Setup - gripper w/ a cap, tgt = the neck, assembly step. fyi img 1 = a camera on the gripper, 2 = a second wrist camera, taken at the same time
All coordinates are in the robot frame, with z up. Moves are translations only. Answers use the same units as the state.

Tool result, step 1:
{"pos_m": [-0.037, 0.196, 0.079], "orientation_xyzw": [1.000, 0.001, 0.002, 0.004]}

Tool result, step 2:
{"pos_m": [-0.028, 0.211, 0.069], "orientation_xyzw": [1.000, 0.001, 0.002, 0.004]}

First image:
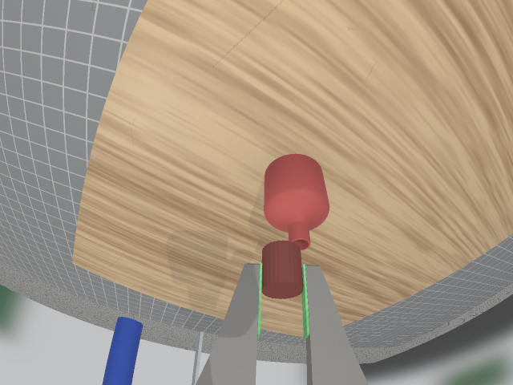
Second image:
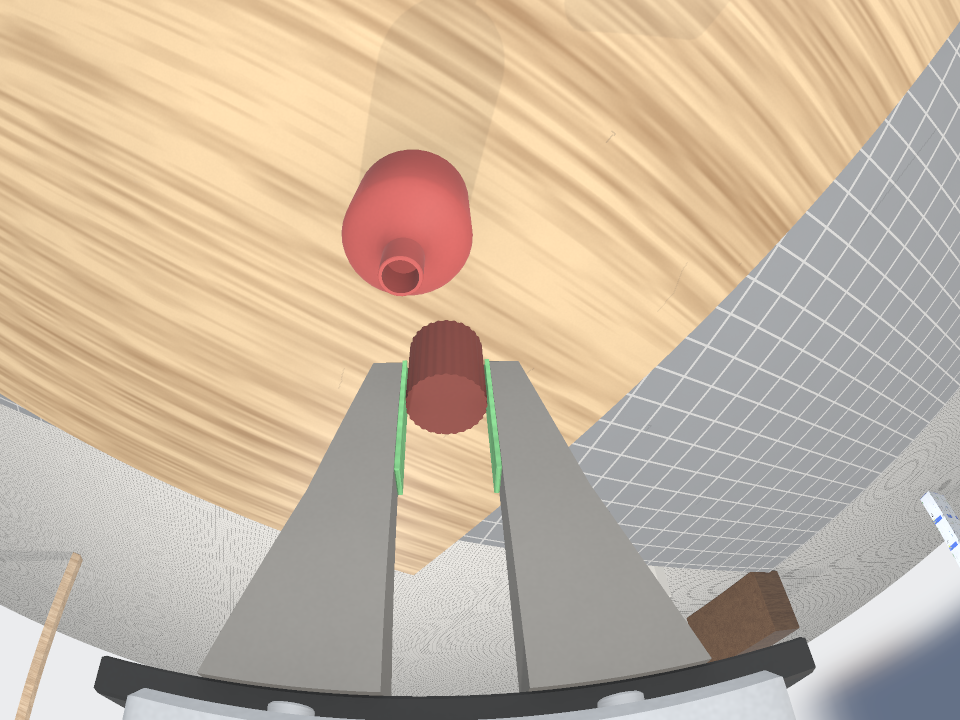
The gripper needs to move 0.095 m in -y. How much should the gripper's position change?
[0.000, -0.095, 0.000]

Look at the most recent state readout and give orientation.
[1.000, 0.001, 0.002, 0.004]

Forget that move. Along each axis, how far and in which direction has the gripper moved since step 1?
[0.009, 0.015, -0.010]

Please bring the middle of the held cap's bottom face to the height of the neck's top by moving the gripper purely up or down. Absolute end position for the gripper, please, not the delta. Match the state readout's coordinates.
[-0.028, 0.211, 0.057]
